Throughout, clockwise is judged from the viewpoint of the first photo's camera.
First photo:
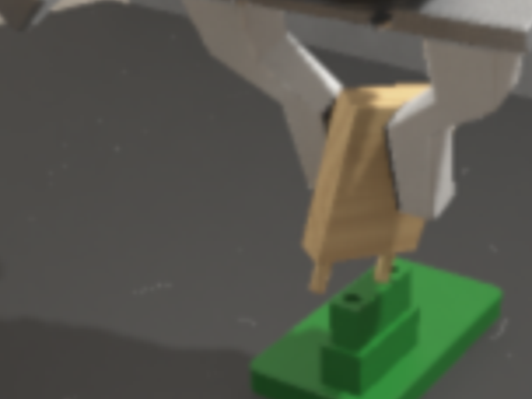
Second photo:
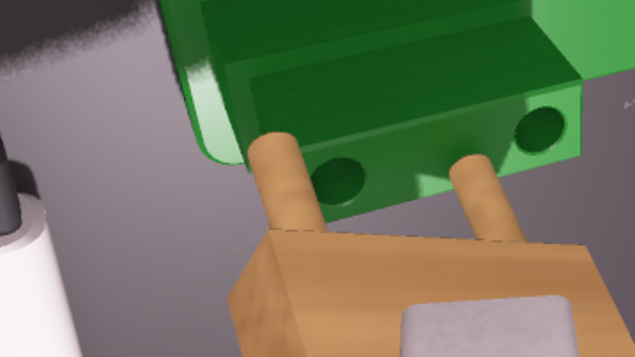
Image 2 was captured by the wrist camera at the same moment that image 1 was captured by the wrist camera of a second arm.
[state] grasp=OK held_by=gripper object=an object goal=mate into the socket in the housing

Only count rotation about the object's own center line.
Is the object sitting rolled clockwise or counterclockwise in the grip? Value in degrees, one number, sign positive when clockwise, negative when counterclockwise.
+28
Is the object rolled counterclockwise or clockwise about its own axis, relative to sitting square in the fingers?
clockwise
